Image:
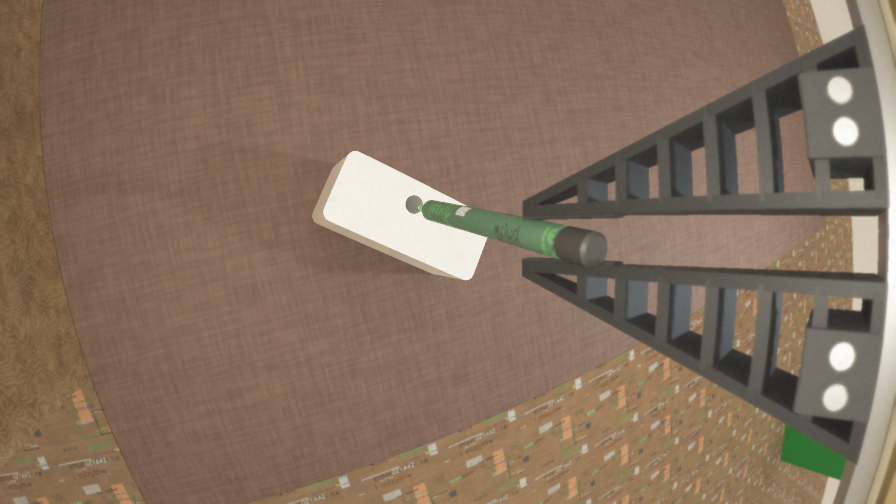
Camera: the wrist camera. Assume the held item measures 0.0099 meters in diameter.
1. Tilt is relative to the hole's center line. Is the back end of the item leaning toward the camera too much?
Yes
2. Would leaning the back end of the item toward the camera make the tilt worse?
Yes
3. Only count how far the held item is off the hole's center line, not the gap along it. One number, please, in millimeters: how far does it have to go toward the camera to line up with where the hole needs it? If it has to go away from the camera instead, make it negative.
-5.8 mm
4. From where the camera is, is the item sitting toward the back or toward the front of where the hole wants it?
front
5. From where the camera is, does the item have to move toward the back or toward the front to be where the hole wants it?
back
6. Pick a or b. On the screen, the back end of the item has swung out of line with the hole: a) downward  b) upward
a
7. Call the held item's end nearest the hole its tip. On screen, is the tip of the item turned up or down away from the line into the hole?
up
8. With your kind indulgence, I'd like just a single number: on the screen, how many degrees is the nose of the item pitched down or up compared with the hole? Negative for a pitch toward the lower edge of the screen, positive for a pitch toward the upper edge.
+8°
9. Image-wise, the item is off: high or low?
Low
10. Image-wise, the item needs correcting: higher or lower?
Higher
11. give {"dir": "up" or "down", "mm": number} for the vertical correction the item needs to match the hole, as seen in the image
{"dir": "up", "mm": 1.9}
